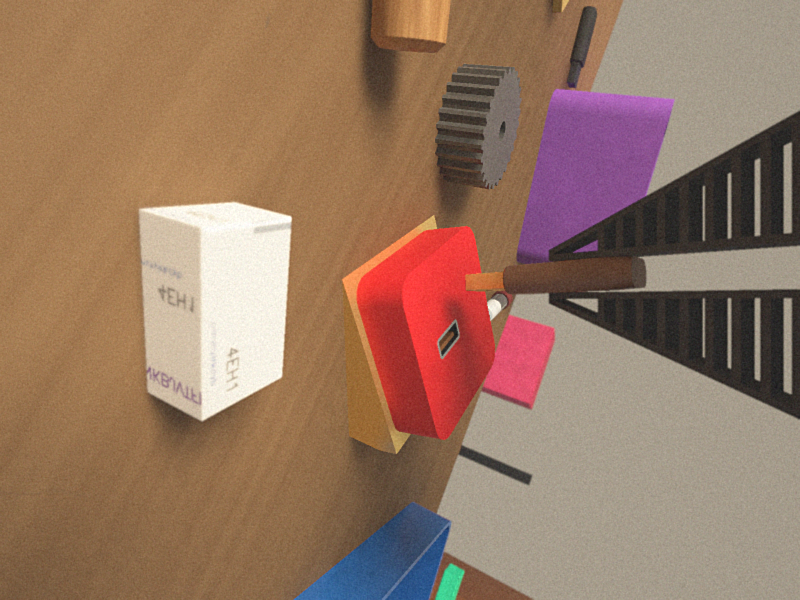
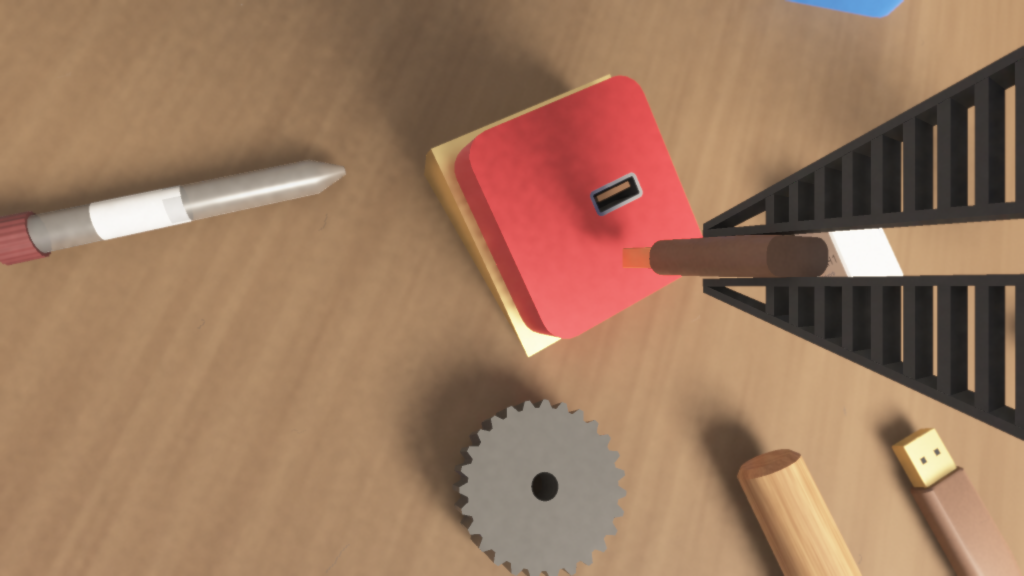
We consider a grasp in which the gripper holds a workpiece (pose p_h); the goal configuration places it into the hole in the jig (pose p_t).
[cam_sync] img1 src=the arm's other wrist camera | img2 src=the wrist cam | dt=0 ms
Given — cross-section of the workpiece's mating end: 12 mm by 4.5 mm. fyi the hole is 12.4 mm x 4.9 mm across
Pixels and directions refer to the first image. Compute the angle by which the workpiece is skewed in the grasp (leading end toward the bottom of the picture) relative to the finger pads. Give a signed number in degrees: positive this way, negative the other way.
2
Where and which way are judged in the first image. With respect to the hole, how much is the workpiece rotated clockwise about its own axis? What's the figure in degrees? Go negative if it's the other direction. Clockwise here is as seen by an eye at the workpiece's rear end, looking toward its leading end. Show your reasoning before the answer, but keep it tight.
Across its leading end, its midline runs from [475, 275] to [476, 291]
Matched to the hole, that would run from [473, 276] to [477, 290]
So it's rolled about 26° clockwise
Answer: 26
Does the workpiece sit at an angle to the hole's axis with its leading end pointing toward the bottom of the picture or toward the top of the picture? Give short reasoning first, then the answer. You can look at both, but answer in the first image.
Leading end at [475, 283]
30 mm back along its center line: [584, 276]
If it were straight, that would be at [588, 281]
The difference has a component of 4.1 px toward the top of the picture
At about 4.06 px/mm, that's 4.1 / 4.06 = 1.0 mm
Its rear end leans asin(1.0 / 30) = 2° that way, so its leading end points toward the bottom of the picture
Answer: Down
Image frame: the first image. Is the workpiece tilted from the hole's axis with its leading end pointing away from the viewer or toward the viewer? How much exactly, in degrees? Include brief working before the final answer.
If it were straight, the workpiece would be seen about 67° from end-on
It's seen about 61° from end-on
Its rear end leans 67 - 61 = 6° toward the viewer, so its leading end points away from the viewer
Answer: 6° away
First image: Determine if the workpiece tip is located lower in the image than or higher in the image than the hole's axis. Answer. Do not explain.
Higher
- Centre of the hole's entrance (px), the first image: [448, 338]
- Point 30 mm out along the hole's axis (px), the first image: [551, 343]
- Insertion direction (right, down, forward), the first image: [-0.84, 0.00, 0.54]
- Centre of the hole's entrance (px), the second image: [616, 194]
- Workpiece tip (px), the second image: [643, 258]
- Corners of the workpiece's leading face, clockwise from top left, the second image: [621, 248], [663, 249], [663, 268], [621, 267]
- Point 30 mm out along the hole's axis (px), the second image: [691, 171]
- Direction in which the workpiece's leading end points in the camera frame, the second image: [-0.42, -0.04, 0.90]
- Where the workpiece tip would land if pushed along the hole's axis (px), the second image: [622, 260]
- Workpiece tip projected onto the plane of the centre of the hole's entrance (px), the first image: [446, 284]
